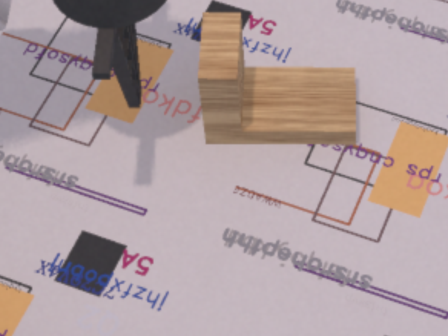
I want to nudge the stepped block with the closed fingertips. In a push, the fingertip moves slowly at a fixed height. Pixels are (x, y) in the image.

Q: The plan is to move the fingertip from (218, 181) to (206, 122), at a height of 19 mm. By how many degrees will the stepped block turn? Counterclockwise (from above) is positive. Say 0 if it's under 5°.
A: -22
